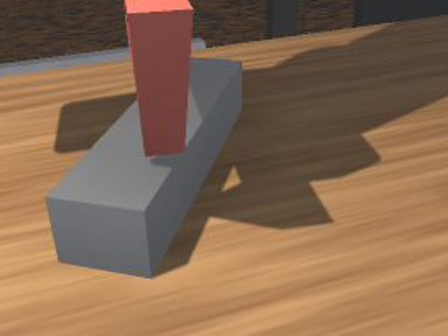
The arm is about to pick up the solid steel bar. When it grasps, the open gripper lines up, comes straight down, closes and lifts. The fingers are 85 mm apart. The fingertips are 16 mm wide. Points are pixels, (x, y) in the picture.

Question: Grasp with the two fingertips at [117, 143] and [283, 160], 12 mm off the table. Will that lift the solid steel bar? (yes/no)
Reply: yes
